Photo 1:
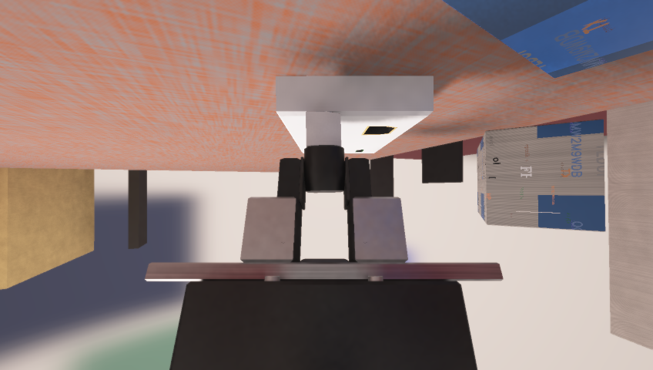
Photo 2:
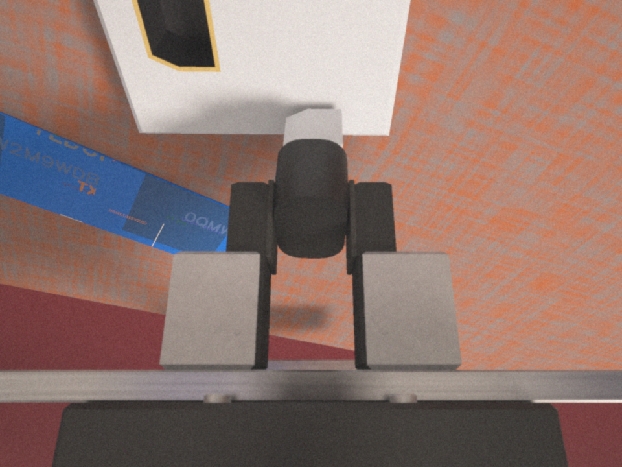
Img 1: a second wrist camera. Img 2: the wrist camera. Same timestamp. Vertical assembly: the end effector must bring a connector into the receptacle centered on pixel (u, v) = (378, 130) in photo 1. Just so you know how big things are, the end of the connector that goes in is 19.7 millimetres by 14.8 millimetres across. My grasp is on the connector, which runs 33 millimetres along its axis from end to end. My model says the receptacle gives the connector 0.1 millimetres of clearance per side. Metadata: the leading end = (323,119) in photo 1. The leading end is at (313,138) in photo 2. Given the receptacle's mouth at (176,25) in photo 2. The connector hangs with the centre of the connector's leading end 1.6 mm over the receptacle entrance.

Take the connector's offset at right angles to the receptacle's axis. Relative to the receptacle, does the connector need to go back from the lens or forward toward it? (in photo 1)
Back from the lens, 33.5 mm.
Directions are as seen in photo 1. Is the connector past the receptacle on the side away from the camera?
No
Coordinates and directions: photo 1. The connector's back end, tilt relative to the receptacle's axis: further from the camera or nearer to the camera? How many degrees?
Nearer, 3.5 deg
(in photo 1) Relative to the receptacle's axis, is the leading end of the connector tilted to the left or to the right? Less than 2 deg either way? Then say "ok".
ok
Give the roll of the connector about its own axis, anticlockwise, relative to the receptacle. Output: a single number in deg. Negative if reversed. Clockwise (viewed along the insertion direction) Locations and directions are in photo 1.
+0.4
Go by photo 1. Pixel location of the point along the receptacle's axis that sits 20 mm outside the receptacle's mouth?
(379,164)
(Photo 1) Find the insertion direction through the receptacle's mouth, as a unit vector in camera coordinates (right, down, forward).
[-0.01, -1.00, 0.01]
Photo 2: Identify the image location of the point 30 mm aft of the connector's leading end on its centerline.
(311,219)
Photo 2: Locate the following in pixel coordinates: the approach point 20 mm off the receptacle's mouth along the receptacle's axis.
(153,66)
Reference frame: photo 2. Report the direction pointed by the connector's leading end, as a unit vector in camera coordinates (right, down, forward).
[0.02, -0.78, 0.63]
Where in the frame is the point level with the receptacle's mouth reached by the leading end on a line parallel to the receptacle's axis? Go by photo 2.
(313,134)
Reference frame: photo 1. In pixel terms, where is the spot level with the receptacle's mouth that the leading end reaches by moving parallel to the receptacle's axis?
(323,115)
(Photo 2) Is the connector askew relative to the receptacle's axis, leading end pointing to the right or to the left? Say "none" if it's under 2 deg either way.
none
